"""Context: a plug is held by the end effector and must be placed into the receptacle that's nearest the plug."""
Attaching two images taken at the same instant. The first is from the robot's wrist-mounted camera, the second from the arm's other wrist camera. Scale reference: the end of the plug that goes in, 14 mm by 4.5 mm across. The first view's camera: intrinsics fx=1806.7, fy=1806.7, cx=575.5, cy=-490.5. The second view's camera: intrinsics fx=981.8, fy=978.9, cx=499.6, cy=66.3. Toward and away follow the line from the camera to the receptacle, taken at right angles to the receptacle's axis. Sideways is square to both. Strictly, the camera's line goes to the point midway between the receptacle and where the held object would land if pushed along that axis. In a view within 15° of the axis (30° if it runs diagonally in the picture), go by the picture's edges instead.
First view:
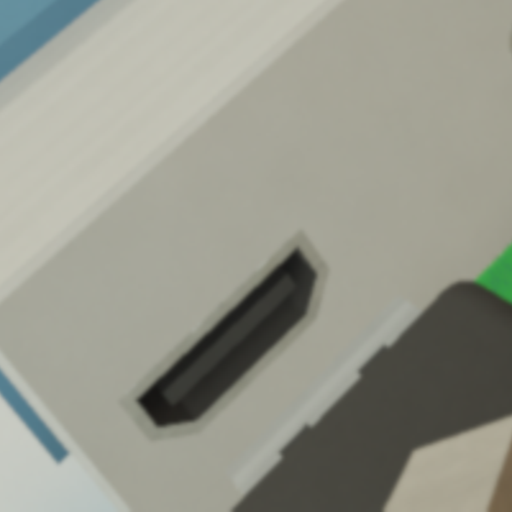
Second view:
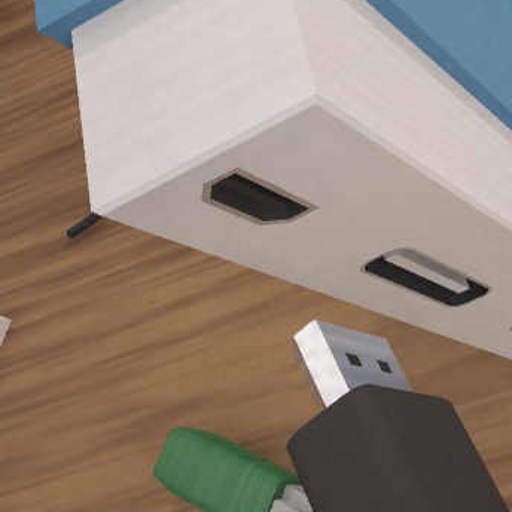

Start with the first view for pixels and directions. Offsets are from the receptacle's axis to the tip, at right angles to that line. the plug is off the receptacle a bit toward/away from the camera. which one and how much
toward, 4.6 mm
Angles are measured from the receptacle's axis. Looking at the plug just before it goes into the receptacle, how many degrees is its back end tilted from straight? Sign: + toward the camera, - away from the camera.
+13°
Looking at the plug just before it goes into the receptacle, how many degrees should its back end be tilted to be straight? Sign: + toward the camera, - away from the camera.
-13°
